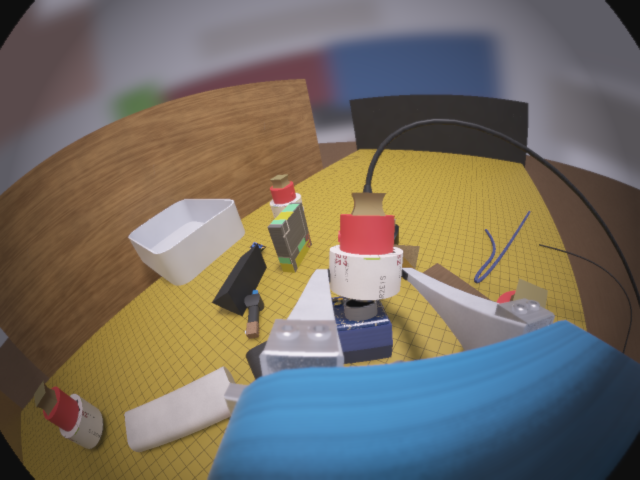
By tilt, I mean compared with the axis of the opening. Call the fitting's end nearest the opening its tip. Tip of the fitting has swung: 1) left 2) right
1
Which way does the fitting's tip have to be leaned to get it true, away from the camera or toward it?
Toward
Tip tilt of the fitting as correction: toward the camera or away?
As correction, the tip should be tilted 4° toward the camera.
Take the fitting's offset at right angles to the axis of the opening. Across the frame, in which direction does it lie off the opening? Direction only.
right
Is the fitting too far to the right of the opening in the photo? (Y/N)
Y
